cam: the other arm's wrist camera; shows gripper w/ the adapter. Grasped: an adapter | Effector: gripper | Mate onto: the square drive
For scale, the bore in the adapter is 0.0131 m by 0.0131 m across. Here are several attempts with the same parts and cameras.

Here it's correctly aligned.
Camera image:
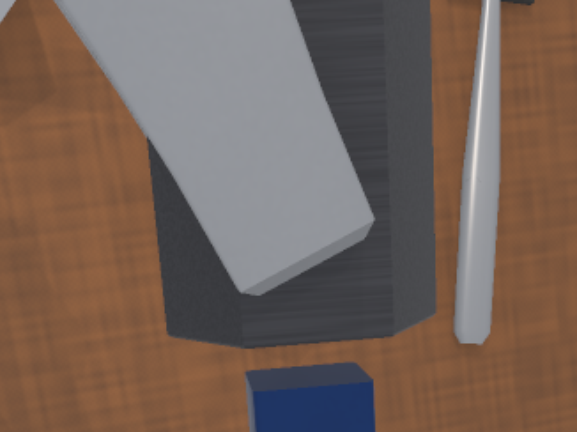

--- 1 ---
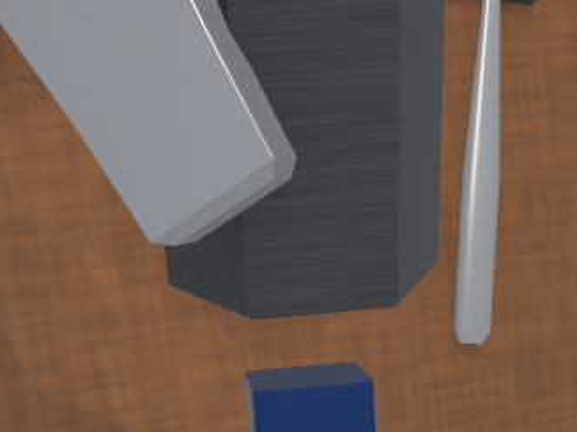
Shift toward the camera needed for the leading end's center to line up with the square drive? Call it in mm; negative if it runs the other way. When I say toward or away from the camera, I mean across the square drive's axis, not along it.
2
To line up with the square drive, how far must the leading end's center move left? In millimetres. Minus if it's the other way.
0
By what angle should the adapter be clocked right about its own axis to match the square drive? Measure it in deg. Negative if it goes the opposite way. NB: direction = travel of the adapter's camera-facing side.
-1
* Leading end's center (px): (305, 275)

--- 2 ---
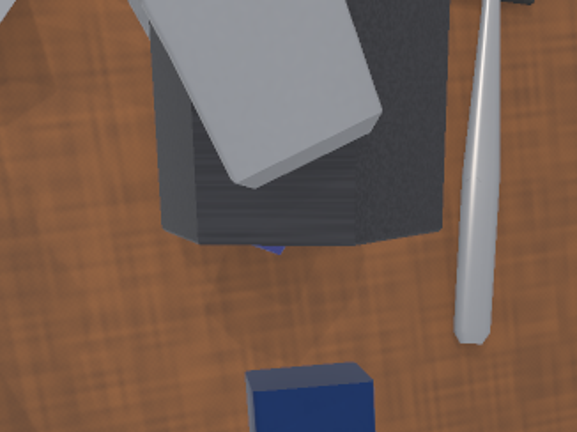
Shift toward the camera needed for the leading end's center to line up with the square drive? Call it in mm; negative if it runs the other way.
-2
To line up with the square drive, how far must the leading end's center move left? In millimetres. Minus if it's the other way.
0
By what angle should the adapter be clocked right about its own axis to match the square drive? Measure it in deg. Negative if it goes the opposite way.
17
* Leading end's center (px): (298, 231)

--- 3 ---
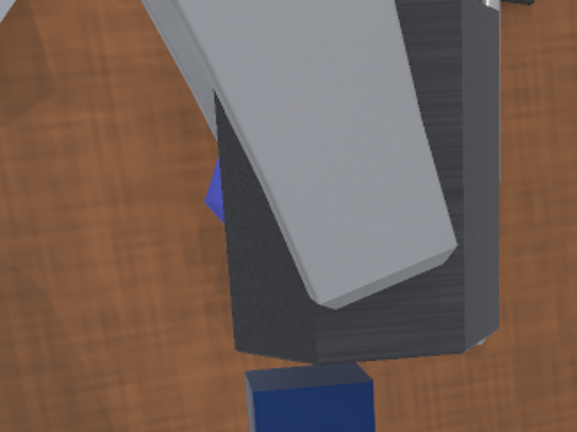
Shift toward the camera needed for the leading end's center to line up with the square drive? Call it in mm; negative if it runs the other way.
1
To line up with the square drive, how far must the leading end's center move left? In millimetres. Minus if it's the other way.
7
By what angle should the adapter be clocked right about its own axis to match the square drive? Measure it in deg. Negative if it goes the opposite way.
0
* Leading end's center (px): (368, 341)
